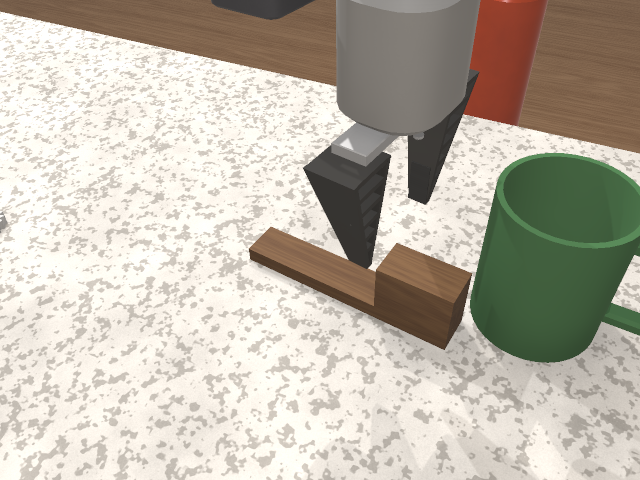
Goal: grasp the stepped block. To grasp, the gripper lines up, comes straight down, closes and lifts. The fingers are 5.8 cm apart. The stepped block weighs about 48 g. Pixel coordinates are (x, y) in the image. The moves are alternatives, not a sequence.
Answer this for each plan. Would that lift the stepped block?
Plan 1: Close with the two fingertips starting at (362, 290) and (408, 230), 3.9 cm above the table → Yes
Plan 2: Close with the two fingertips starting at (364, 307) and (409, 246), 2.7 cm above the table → Yes
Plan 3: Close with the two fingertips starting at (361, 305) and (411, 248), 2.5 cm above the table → Yes
